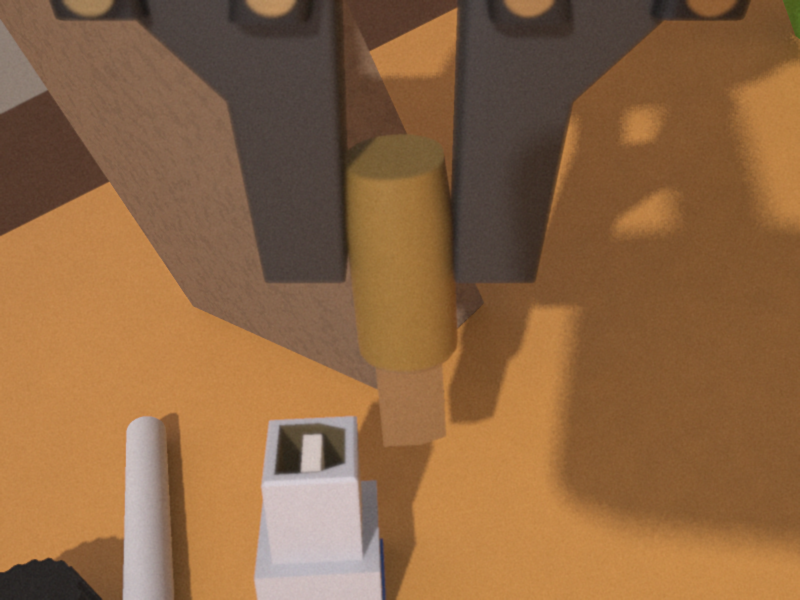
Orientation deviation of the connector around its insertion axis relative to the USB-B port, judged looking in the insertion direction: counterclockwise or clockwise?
clockwise
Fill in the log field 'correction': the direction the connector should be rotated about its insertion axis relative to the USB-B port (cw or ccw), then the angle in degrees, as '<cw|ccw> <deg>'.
ccw 3
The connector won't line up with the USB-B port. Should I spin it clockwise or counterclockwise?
Spin it 3° counterclockwise.
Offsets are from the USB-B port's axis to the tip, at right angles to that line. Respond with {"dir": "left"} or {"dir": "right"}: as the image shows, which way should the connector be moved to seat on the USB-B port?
{"dir": "left"}
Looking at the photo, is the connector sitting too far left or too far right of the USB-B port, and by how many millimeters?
Too far right, 12 mm
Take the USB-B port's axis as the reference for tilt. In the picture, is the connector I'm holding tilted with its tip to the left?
No
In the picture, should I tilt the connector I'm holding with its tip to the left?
Yes
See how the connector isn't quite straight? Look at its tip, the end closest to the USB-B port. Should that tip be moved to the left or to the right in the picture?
Left
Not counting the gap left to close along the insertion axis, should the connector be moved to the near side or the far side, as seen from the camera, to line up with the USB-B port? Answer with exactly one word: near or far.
near
